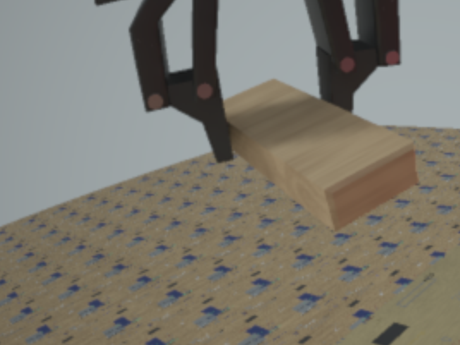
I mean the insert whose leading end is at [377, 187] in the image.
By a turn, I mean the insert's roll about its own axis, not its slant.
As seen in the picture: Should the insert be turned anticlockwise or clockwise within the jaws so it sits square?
Clockwise

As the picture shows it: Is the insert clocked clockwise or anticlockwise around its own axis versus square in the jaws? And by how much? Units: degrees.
7.2 deg anticlockwise
